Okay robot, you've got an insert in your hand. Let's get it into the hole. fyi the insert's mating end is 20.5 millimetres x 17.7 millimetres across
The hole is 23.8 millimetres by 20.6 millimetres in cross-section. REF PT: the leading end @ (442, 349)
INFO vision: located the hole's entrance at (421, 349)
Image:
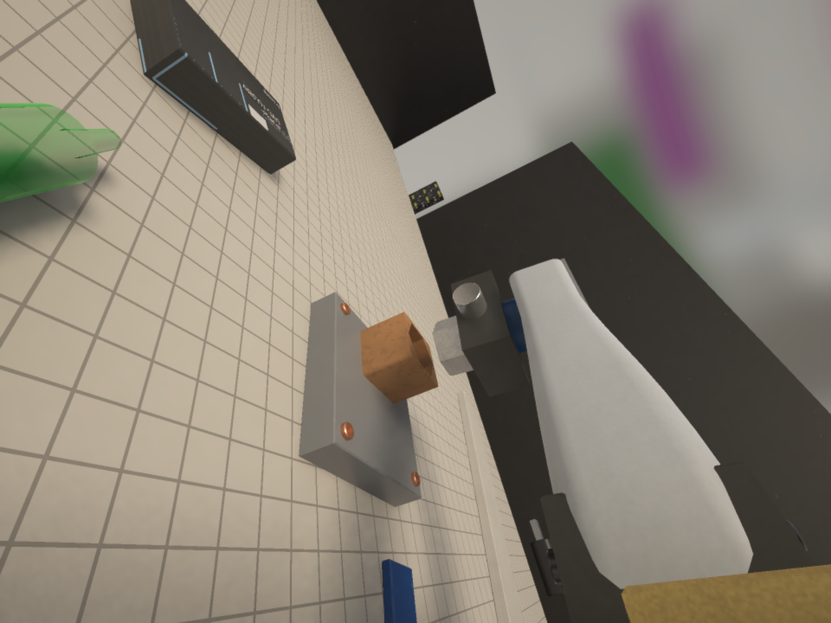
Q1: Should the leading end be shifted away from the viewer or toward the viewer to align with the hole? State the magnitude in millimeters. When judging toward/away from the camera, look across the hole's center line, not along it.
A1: away, 13 mm
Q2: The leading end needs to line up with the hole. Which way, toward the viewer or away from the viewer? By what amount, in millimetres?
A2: away, 13 mm
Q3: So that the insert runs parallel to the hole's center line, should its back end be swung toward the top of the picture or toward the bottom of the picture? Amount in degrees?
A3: up, 5°
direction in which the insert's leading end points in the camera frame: [-0.91, 0.31, 0.26]
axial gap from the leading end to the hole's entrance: 10 mm
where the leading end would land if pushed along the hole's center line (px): (416, 359)
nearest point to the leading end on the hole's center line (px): (444, 339)
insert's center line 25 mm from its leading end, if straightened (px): (507, 322)
